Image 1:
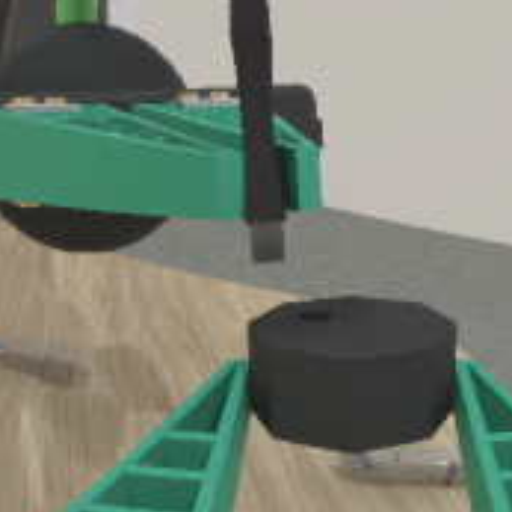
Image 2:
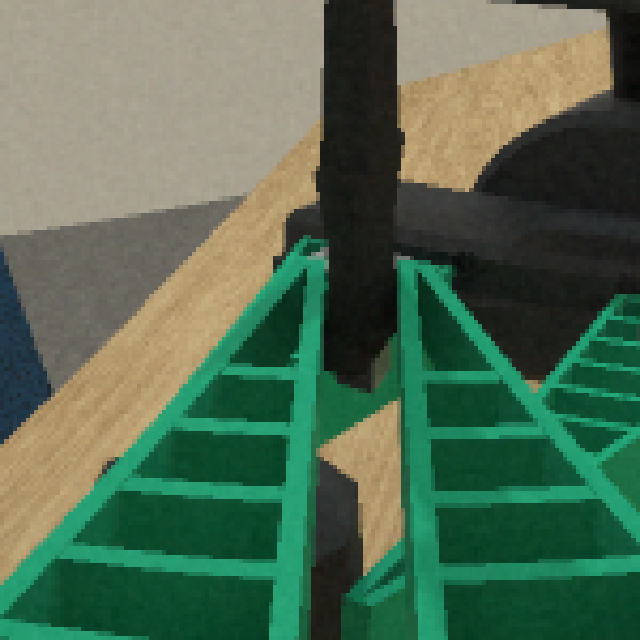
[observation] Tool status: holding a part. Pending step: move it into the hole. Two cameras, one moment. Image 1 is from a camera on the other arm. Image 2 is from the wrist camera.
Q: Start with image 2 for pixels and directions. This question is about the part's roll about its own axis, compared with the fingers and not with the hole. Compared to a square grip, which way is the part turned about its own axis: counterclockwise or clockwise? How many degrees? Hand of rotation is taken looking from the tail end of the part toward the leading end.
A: Hard to tell from this view: somewhere between 34 deg clockwise and 6 deg counterclockwise. A closer look or another angle would help.

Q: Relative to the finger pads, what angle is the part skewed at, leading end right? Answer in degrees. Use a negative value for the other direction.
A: 1

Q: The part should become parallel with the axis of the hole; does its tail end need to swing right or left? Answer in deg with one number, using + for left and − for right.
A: 1

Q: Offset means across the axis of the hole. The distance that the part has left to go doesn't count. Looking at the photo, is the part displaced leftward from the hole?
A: No

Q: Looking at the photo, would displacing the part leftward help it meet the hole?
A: Yes

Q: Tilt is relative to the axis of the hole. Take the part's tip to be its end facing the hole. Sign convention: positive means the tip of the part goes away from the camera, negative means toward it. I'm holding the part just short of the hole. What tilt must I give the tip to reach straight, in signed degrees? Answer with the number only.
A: -9

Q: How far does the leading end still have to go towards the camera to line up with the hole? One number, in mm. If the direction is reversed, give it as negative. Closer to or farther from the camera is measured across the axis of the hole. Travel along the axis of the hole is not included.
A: 12.7

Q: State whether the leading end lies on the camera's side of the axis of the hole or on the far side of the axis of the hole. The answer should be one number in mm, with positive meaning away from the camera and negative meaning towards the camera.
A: 12.7

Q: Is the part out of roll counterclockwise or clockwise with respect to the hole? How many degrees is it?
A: Unclear from this view: probably between 32 deg clockwise and 8 deg counterclockwise. A closer look or another angle would help.
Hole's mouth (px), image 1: (315, 316)
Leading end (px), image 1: (270, 261)
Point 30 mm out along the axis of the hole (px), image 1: (314, 141)
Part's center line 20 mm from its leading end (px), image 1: (258, 123)
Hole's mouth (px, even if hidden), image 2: (246, 535)
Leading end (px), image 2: (363, 377)
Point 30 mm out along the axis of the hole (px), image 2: (224, 326)
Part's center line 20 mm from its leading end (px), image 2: (361, 248)
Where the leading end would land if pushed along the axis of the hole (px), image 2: (367, 466)
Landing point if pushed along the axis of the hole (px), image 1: (271, 352)
